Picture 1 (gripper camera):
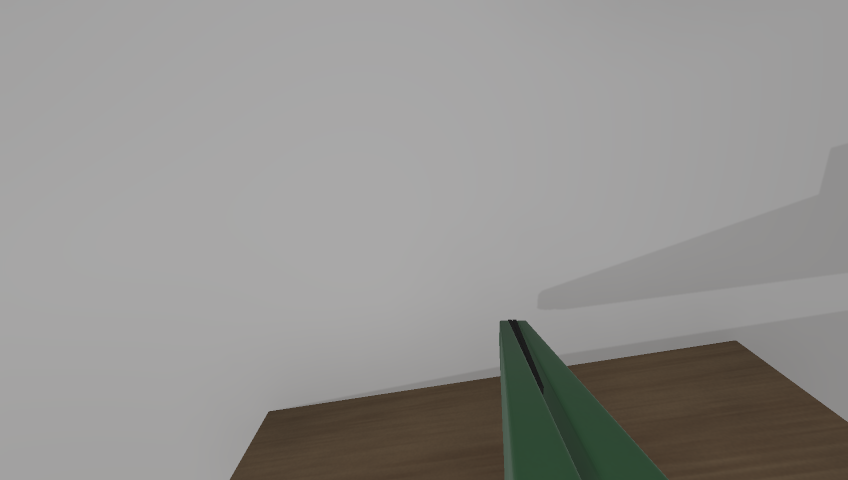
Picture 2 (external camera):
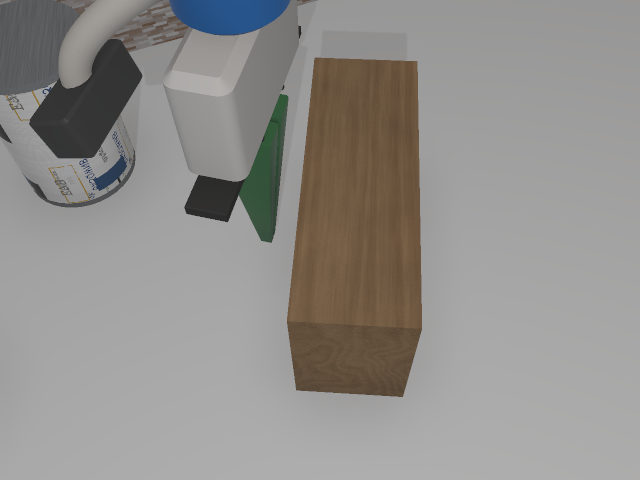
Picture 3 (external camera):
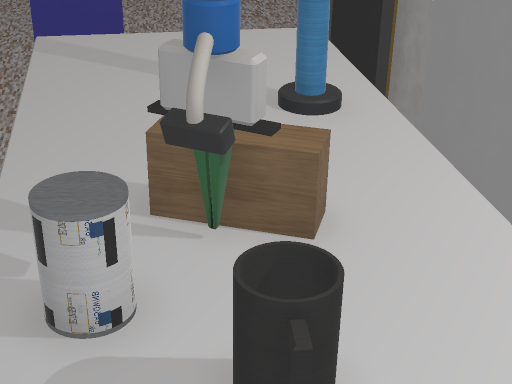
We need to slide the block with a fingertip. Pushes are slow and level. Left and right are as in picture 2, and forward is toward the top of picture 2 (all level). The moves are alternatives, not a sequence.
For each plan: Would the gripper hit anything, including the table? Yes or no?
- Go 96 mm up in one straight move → No
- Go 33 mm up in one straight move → No
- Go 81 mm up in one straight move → No
